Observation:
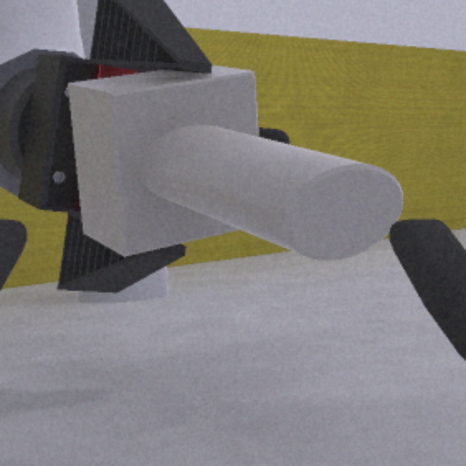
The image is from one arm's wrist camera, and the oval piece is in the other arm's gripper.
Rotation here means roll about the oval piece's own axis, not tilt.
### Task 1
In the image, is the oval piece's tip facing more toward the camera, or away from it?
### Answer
toward
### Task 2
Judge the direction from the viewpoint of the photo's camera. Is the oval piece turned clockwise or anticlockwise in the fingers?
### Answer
anticlockwise
